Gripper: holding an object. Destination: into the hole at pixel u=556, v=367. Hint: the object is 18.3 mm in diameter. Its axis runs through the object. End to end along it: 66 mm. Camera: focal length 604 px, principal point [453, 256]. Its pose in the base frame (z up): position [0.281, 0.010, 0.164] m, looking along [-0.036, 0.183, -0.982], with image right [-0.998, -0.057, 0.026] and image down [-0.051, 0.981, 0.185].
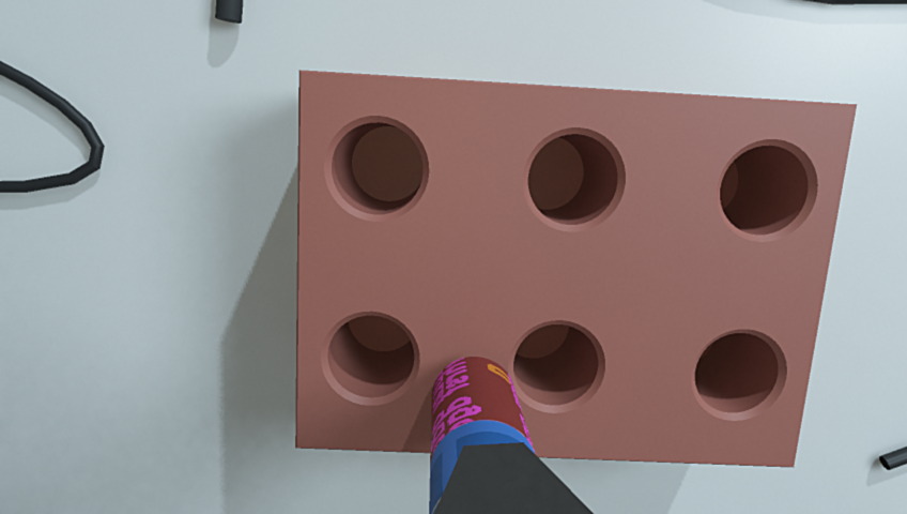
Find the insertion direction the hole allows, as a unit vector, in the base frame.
[0.00, 0.00, -1.00]
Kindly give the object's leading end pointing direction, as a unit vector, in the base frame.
[0.00, 0.00, -1.00]
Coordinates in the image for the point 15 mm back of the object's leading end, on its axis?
[477, 427]
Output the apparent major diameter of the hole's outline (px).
86 px
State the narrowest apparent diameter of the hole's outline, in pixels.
81 px
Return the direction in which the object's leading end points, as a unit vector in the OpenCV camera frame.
[-0.03, -0.19, 0.98]
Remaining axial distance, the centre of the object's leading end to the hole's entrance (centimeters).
0.18 cm
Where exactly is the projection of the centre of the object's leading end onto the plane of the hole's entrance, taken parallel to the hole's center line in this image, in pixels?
[472, 392]
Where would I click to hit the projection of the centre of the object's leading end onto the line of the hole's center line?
[558, 370]
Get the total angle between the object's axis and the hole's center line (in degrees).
0 degrees
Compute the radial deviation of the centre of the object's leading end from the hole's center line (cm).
1.95 cm
